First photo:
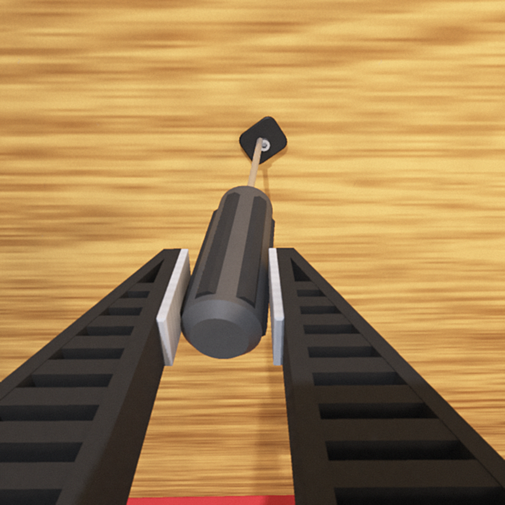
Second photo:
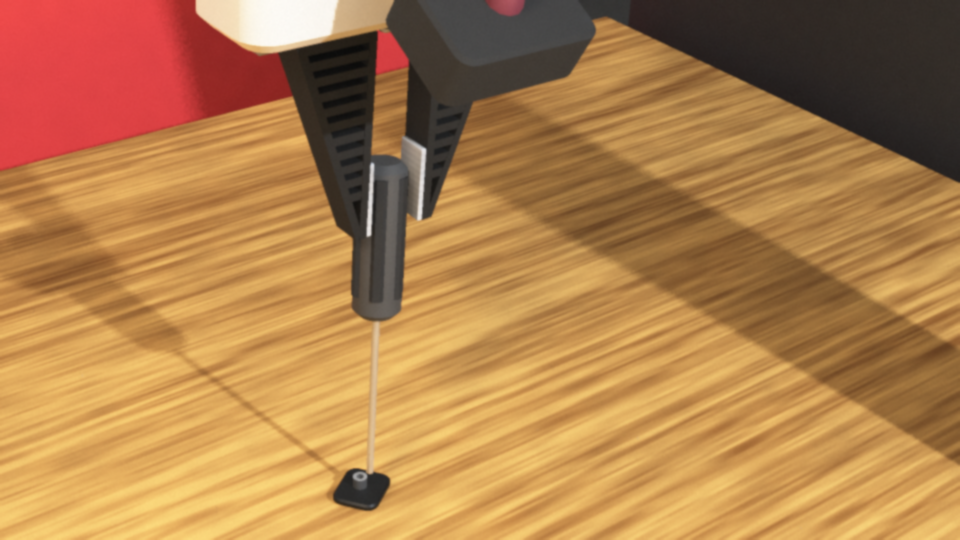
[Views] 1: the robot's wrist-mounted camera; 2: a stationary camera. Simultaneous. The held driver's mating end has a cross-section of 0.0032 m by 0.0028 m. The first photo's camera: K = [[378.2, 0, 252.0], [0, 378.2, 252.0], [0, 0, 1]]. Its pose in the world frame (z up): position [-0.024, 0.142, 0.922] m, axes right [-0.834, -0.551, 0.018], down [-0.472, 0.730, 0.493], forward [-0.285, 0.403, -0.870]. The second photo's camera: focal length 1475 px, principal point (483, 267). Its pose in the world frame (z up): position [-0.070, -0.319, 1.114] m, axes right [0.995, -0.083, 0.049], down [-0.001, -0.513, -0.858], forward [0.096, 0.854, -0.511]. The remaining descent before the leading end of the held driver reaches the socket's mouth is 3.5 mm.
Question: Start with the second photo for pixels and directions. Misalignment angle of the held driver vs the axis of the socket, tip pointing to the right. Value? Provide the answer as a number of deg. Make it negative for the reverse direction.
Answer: -1

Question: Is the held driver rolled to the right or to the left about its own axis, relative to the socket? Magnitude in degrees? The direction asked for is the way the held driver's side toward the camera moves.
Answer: Unclear from this view: somewhere between 35 degrees left and 5 degrees right. I'd look again from closer, or from another side.

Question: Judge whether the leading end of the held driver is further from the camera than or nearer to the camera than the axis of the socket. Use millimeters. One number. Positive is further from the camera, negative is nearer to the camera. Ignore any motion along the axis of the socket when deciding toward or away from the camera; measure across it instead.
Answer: -1.7

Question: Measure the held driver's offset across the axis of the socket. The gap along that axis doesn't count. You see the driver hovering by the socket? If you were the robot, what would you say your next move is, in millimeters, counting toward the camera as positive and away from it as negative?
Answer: -1.7 mm

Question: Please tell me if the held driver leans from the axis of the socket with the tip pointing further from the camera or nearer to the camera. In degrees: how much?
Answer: nearer, 8 degrees

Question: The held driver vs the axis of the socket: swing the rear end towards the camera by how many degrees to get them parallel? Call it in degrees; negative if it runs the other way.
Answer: +8

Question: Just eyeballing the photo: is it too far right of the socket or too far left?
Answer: It's too far right.

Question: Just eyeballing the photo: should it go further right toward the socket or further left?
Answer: It should go further left.

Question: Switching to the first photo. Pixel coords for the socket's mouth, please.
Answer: (264, 145)

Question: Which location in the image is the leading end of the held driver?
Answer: (260, 140)

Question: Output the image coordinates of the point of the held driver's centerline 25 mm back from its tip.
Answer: (256, 157)

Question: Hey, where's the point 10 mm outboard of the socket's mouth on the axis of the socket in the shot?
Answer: (265, 150)

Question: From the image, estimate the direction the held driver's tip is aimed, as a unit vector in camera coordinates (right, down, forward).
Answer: [0.09, -0.58, 0.81]

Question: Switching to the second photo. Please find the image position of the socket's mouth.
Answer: (360, 476)

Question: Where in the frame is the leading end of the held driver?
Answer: (369, 472)

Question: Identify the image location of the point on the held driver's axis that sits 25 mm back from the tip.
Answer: (371, 420)

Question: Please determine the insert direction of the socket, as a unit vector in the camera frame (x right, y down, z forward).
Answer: [-0.05, 0.86, 0.51]

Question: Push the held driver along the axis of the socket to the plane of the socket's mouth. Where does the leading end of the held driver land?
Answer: (369, 478)

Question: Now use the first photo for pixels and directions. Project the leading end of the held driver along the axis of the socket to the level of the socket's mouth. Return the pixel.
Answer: (259, 138)
